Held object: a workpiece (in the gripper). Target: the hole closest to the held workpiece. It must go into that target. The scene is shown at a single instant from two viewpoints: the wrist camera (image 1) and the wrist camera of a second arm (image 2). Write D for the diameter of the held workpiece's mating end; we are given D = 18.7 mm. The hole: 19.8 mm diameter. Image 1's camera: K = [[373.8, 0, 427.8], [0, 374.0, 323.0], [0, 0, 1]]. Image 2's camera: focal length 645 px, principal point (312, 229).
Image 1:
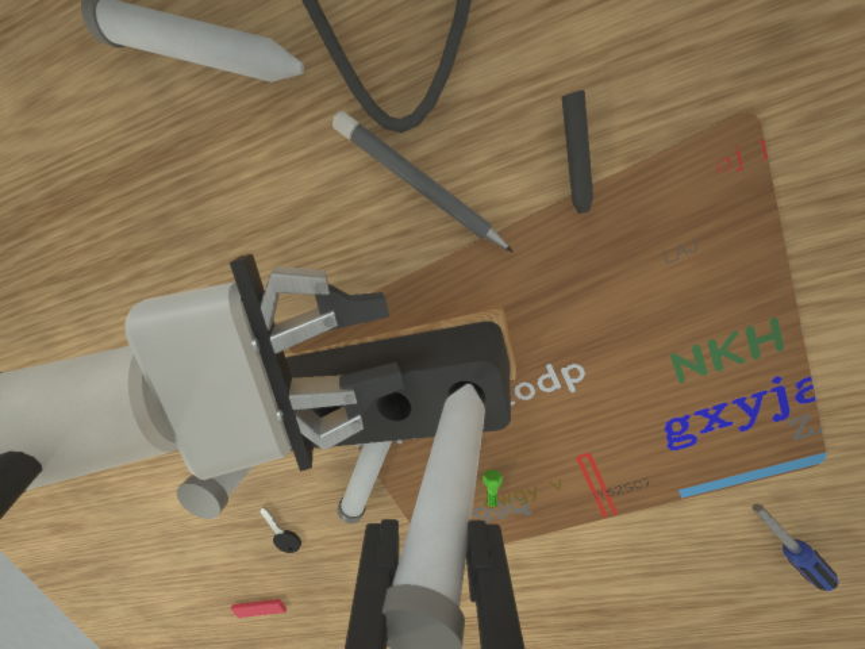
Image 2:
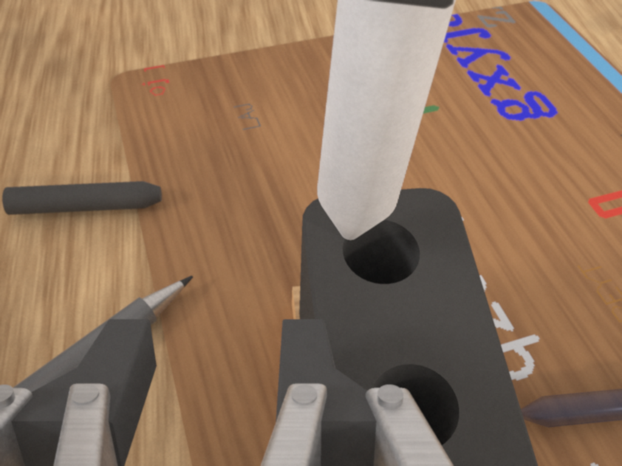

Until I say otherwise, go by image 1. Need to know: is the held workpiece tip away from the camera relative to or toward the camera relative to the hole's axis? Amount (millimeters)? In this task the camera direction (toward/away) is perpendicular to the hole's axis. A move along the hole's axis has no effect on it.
8.7 mm toward
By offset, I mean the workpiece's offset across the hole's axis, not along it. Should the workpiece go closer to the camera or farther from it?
Farther
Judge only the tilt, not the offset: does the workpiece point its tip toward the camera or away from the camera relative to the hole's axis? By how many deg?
2 deg toward
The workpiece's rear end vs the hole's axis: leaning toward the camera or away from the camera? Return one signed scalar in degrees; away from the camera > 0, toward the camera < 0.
2
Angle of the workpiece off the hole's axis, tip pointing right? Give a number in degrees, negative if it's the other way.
1
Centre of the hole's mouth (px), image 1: (466, 397)
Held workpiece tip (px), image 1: (468, 387)
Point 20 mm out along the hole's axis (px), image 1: (462, 421)
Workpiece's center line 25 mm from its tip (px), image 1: (462, 420)
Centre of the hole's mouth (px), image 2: (381, 250)
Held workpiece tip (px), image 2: (349, 232)
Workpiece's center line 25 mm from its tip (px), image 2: (362, 170)
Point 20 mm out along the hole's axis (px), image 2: (391, 203)
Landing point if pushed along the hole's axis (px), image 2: (348, 241)
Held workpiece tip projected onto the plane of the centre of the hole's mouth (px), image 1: (469, 383)
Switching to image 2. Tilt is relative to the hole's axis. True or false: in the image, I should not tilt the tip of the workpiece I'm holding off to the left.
True
